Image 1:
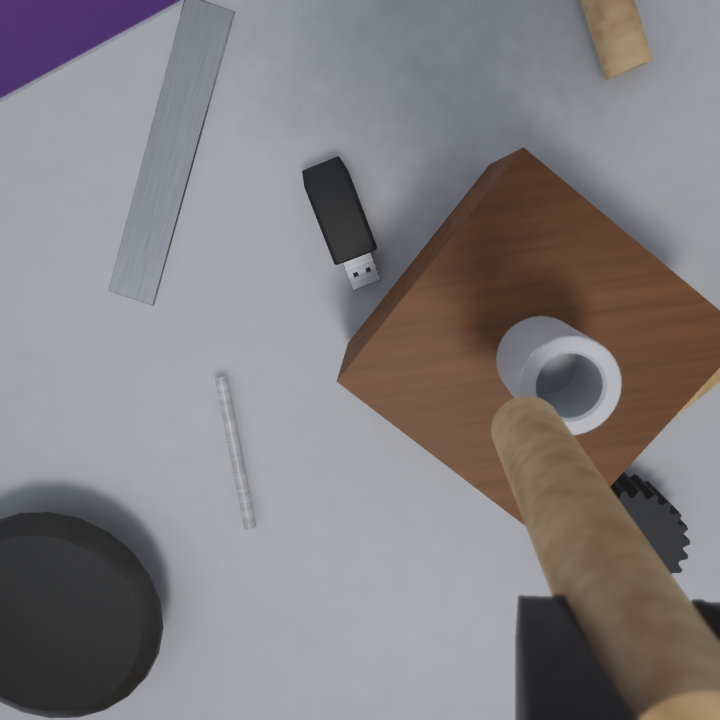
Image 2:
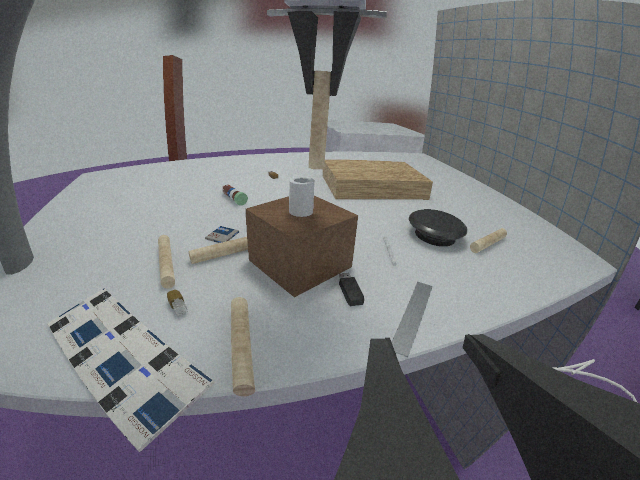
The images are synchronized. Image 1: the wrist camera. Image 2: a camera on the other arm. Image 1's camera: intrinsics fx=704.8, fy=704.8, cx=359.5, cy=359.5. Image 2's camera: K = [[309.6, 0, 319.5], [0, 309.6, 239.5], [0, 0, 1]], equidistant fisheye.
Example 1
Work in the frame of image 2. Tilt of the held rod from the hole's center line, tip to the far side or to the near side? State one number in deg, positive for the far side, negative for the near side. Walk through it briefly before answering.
If it were straight, the held rod would be seen about 74° from end-on
It's seen about 76° from end-on
Its rear end leans 76 - 74 = 2° to the far side, so its tip points to the near side
So: -2
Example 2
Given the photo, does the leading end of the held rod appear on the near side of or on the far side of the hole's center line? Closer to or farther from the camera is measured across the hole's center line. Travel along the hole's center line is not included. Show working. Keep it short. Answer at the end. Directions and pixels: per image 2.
Image 2: tip at [316, 167], hole at [301, 179]
Image 1: tip at [525, 429], hole at [569, 386]
Let g be the gap along the axis, d the offset away from image 2's camera, and s the offset to the right in image 2
s ≈ 14.6 mm
In image 2 it looks 13.6 mm out along the axis: 0.95 g + 0.32 d - 0.01 s = 13.6
In image 1 it looks -0.3 mm out along the axis: 0.34 g + 0.74 d - 0.58 s = -0.3
Solving: g = 12.7 mm, d = 5.2 mm
So: far side
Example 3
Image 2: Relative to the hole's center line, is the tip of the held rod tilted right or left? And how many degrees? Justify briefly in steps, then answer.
Tip at [316, 167]
50 mm back along its center line: [319, 121]
If it were straight, that would be at [318, 121]
The difference has a component of 1.0 px right
At about 0.98 px/mm, that's 1.0 / 0.98 = 1.0 mm
Its rear end leans asin(1.0 / 50) = 1° that way, so its tip points left
So: 1° left
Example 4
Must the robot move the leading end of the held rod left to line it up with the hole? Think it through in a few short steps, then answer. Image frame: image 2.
Tip at [316, 167], hole at [301, 179]
Gap along the axis ≈ 12.8 mm
Pushed straight in, it lands at [315, 178]
Its miss has a component of 13.6 px right
Scale that way ≈ 0.93 px/mm
Offset = 13.6 / 0.93 = 14.6 mm
So: yes
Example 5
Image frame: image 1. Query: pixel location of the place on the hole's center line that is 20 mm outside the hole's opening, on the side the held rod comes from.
[591, 407]
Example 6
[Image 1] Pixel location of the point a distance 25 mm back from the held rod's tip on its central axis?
[547, 469]
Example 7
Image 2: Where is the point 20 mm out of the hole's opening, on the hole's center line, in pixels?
[302, 161]
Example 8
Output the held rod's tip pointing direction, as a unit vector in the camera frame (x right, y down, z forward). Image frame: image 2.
[-0.07, 0.89, 0.45]
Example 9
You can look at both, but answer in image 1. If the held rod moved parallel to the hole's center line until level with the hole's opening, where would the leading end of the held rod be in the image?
[516, 414]
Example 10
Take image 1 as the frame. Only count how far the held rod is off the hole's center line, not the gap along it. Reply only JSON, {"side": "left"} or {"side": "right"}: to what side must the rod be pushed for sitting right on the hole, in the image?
{"side": "right"}
